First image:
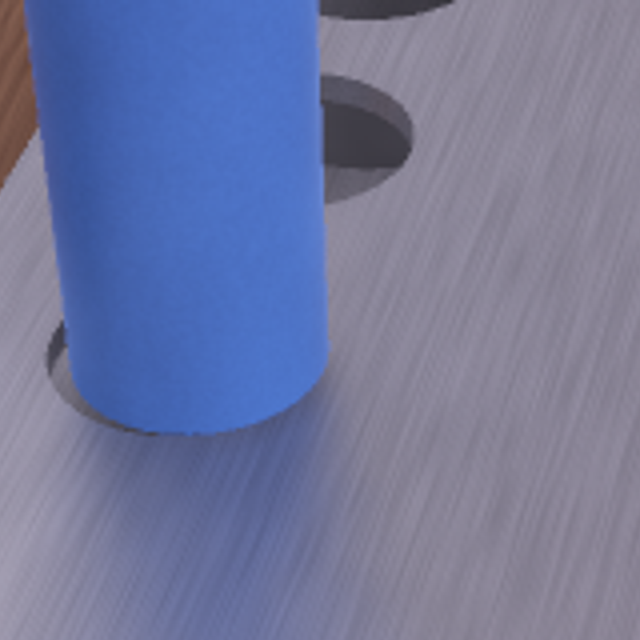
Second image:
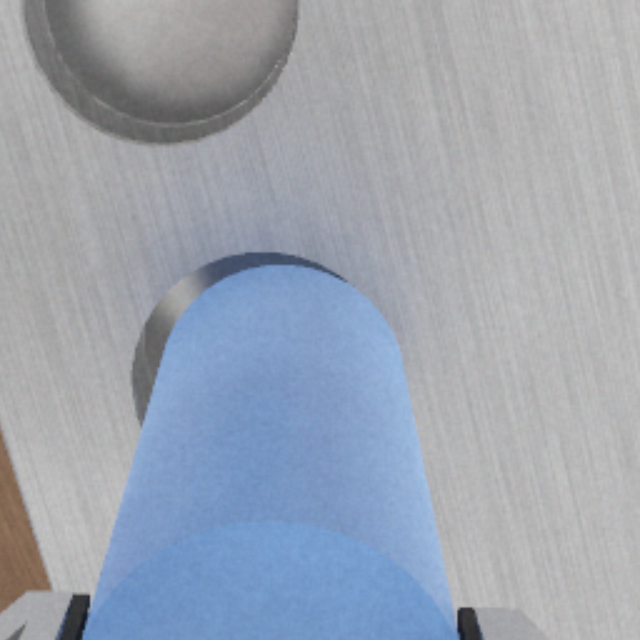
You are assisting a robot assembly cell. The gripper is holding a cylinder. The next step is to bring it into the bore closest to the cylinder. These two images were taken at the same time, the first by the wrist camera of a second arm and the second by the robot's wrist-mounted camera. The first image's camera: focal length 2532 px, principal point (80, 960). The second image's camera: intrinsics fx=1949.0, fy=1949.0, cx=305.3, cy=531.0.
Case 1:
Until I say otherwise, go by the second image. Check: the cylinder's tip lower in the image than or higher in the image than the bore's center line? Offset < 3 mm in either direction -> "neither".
neither
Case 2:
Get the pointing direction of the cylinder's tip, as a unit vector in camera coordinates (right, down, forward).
[0.00, -0.32, 0.95]
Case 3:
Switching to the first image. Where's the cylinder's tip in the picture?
(199, 353)
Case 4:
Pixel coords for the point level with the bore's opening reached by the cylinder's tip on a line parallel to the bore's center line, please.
(199, 357)
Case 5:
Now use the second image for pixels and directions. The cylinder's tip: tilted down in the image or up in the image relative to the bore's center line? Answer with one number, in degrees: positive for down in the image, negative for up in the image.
-1
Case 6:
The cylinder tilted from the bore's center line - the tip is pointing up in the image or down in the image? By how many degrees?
up, 1°
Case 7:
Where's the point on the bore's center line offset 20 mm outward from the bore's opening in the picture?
(263, 425)
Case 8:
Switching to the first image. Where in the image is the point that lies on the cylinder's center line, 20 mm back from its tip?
(186, 200)
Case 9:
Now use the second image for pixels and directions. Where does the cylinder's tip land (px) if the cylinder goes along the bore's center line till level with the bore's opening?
(282, 385)
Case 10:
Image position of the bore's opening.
(263, 383)
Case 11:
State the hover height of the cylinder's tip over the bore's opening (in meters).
0.0005 m
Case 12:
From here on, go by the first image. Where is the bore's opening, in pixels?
(183, 350)
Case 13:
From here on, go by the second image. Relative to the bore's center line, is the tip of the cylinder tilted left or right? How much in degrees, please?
right, 1°
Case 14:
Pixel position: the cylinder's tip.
(282, 386)
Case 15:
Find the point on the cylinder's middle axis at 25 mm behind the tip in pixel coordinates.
(279, 444)
